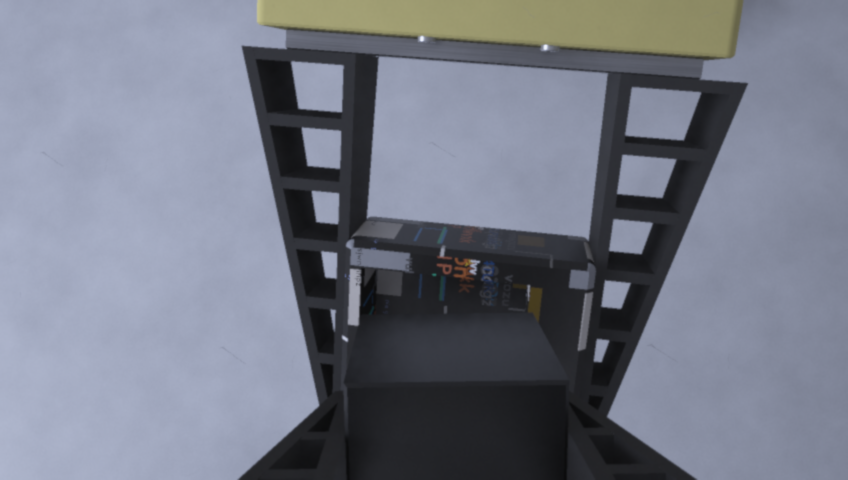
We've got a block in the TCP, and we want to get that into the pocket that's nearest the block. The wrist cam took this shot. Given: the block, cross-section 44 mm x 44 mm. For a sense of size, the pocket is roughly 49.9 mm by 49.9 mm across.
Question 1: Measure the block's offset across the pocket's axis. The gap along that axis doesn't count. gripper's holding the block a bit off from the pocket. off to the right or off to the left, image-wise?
to the right

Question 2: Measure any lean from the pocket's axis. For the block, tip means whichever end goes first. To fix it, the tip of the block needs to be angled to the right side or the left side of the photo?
It needs to be angled to the right side.

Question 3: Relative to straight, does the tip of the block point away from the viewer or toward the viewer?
away

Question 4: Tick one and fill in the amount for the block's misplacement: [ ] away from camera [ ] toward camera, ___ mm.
Toward camera, 4 mm

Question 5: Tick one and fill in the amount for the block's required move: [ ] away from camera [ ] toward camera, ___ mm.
Away from camera, 4 mm

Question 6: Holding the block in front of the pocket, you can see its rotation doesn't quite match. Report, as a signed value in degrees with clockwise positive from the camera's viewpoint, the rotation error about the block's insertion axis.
-5 degrees

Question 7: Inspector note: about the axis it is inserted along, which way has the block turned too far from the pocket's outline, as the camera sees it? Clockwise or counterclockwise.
counterclockwise
